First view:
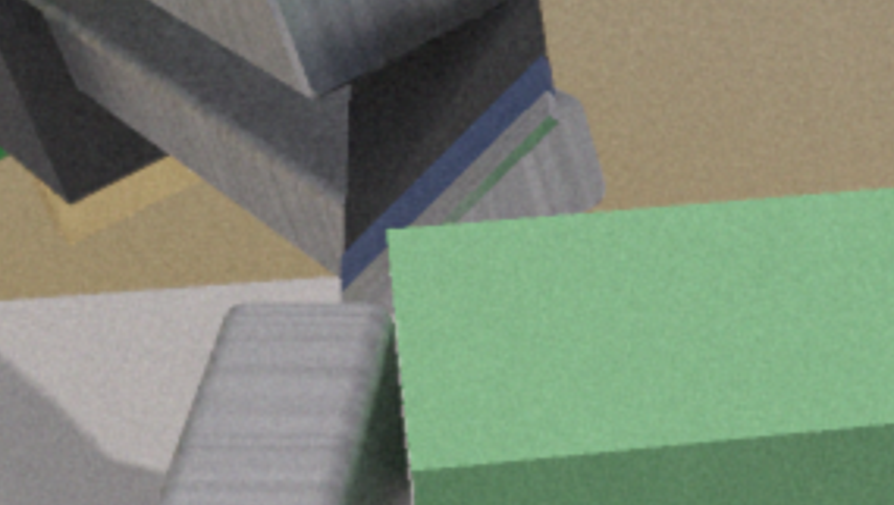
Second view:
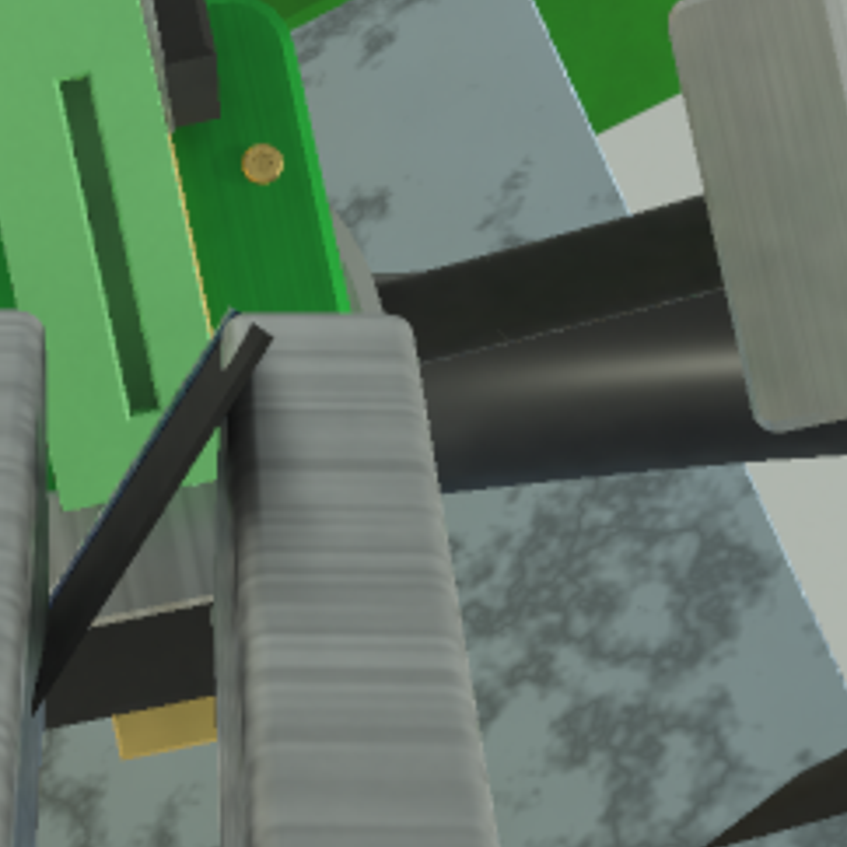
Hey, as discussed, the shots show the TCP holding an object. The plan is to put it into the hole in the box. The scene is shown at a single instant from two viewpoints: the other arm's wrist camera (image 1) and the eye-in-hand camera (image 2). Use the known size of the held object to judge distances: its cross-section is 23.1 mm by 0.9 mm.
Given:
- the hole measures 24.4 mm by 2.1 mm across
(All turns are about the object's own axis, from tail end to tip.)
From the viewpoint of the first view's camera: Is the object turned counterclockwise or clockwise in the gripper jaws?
Counterclockwise

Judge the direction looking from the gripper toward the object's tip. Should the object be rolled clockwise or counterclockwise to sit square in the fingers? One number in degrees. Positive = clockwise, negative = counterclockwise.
-32

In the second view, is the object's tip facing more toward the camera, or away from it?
Away

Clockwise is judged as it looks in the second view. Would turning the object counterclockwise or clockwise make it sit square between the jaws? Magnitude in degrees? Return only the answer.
Counterclockwise, 32°

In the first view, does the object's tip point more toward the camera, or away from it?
Toward

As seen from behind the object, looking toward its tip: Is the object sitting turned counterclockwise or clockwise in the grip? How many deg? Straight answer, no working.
Clockwise, 32°
